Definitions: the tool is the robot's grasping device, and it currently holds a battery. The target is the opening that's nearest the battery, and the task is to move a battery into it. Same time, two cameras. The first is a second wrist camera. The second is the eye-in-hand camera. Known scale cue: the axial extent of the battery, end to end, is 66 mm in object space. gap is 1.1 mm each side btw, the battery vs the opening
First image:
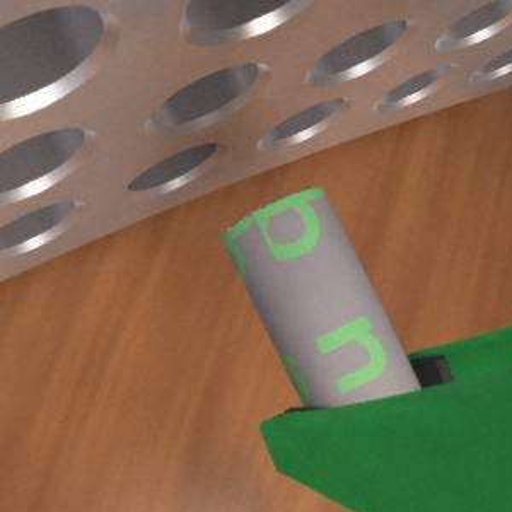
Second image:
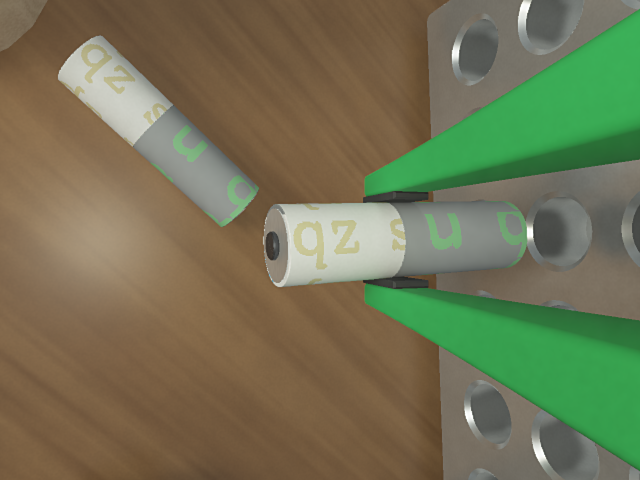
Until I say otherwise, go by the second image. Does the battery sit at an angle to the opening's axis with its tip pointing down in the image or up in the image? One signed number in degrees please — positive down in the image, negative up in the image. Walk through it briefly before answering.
Tip at (502, 234)
50 mm back along its center line: (336, 242)
If it were straight, that would be at (336, 242)
The difference has a component of 0.0 px up in the image
At about 4.32 px/mm, that's 0.0 / 4.32 = 0.0 mm
Its back end leans asin(0.0 / 50) = 0° that way
Final answer: 0

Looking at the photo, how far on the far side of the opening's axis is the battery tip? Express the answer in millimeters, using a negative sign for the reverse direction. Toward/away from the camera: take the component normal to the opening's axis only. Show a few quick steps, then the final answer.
The second image: tip at (502, 234), opening at (556, 231)
The first image: tip at (271, 212), opening at (208, 102)
Let g be the gap along the axis, d the offset away from the second image's camera, and s the offset downward in the second image
s ≈ 0.1 mm
In the second image it looks 13.2 mm out along the axis: 0.66 g + 0.75 d = 13.2
In the first image it looks 20.4 mm out along the axis: 0.94 g + 0.31 d + 0.13 s = 20.4
Solving: g = 22.4 mm, d = -2.1 mm
Final answer: -2.1
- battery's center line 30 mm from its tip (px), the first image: (354, 380)
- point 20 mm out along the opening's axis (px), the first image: (261, 204)
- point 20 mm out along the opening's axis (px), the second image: (503, 234)
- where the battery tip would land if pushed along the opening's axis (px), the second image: (561, 231)
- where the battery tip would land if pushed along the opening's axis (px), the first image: (211, 97)
